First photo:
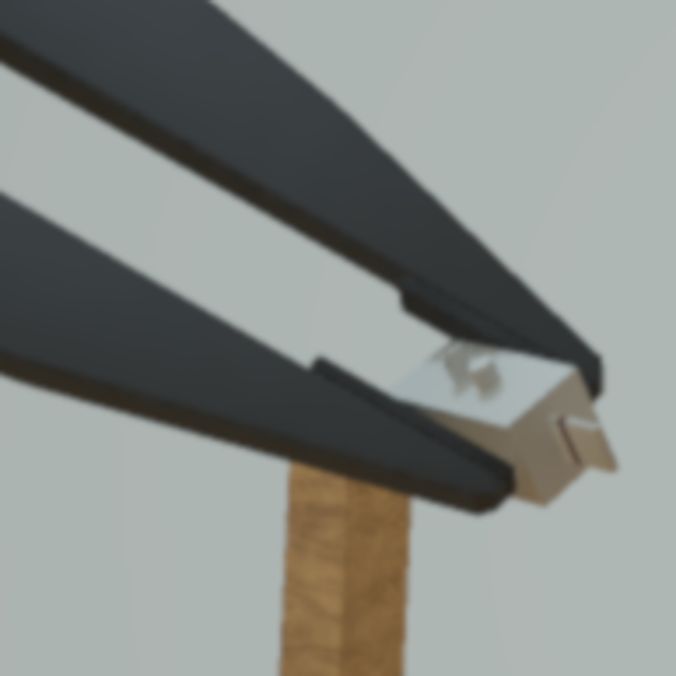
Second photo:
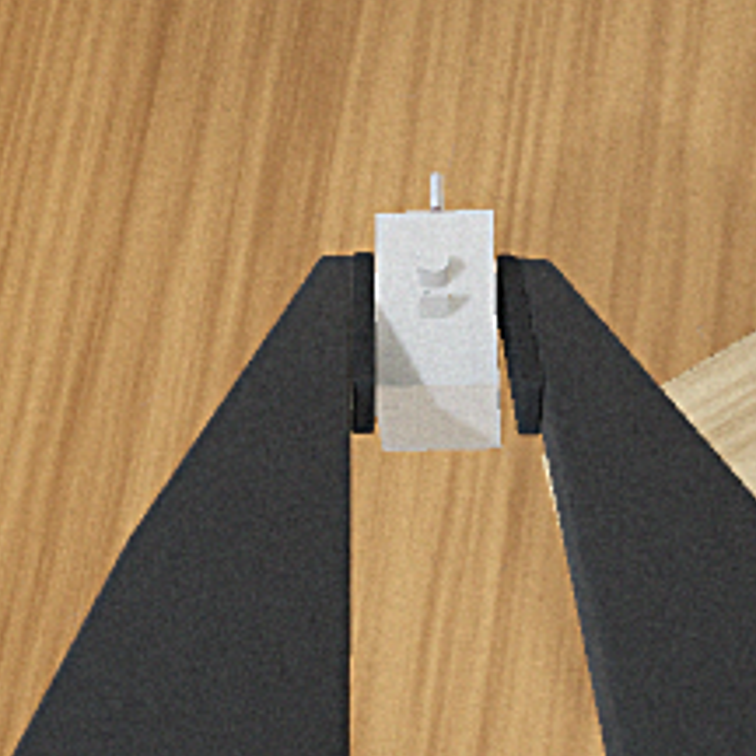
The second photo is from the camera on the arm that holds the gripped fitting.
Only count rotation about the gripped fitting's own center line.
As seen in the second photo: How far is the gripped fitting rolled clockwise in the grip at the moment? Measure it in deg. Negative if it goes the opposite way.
-6

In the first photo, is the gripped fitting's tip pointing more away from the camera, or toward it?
Toward

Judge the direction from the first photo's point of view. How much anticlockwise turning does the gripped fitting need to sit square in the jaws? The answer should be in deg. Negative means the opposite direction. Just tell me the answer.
+6
